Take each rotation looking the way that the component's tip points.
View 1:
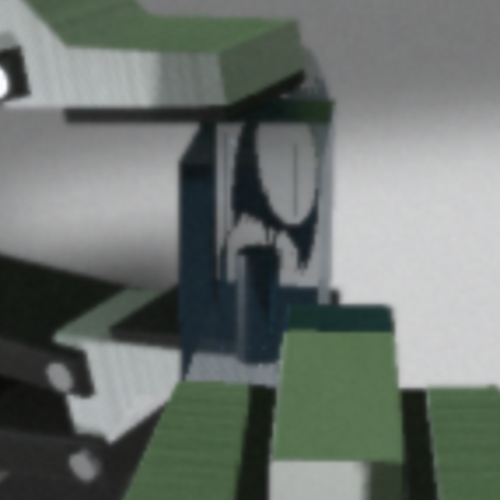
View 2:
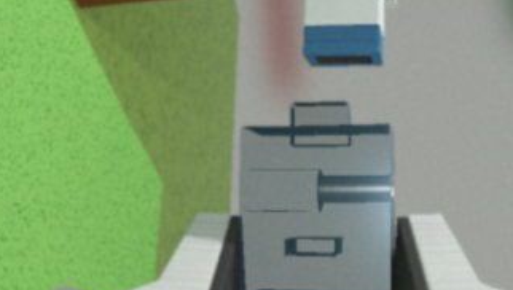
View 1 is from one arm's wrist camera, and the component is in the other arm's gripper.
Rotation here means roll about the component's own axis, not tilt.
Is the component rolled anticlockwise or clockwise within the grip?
Anticlockwise

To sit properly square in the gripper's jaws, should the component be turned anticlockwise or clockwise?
Clockwise
